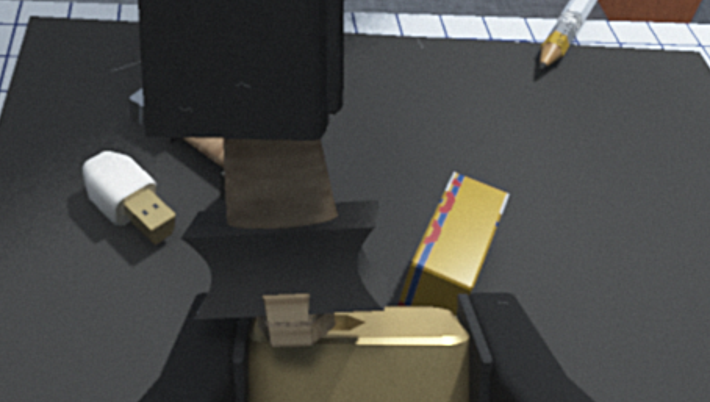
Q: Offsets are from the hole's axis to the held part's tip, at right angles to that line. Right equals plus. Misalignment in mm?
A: -5.4 mm

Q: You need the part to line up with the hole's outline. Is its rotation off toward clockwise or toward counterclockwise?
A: It's off toward clockwise.

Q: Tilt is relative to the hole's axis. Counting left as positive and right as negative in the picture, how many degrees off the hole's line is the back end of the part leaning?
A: 7°

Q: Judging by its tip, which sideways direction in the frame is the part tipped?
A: Right

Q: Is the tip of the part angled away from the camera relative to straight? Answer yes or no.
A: yes

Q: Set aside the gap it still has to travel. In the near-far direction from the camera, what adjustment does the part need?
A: Move it farther from the camera.

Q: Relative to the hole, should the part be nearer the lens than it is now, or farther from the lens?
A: Farther

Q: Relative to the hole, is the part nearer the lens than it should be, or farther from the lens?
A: Nearer
